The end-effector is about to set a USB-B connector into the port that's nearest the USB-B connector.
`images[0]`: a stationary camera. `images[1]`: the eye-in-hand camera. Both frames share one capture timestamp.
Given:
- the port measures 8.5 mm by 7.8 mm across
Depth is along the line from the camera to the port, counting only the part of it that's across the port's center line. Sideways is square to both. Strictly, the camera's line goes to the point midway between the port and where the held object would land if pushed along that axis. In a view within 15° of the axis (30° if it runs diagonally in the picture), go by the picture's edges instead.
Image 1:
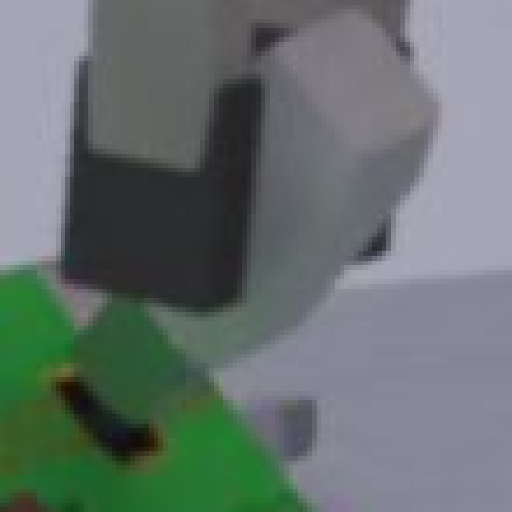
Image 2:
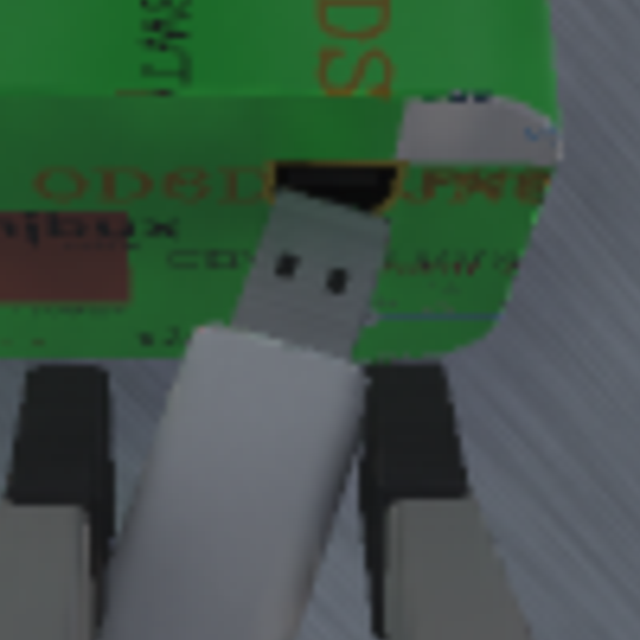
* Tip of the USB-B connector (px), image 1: (130, 375)
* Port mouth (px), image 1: (110, 414)
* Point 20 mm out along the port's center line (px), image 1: (287, 243)
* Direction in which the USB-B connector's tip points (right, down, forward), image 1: [-0.46, 0.49, 0.74]
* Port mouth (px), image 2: (333, 189)
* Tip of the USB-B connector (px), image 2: (334, 226)
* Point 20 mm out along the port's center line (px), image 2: (340, 457)
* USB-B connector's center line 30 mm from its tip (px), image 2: (197, 623)
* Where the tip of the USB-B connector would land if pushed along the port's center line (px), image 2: (333, 183)
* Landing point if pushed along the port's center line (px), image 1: (101, 404)

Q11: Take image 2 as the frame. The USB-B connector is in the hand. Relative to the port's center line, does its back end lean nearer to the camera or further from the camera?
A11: Nearer

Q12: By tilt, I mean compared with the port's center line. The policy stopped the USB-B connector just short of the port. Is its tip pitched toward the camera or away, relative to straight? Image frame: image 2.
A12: Its tip is pitched away from the camera.

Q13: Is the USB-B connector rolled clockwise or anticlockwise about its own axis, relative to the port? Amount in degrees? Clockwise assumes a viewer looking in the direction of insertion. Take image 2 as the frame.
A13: Anticlockwise, 2°

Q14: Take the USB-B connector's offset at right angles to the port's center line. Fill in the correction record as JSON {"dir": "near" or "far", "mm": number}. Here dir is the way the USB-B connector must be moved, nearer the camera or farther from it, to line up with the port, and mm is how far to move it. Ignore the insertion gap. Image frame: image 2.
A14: {"dir": "far", "mm": 1.0}

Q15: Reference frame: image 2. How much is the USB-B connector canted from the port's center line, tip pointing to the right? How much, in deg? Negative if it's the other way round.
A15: +18

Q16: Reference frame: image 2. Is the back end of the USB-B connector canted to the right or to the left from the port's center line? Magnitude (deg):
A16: Left, 18°
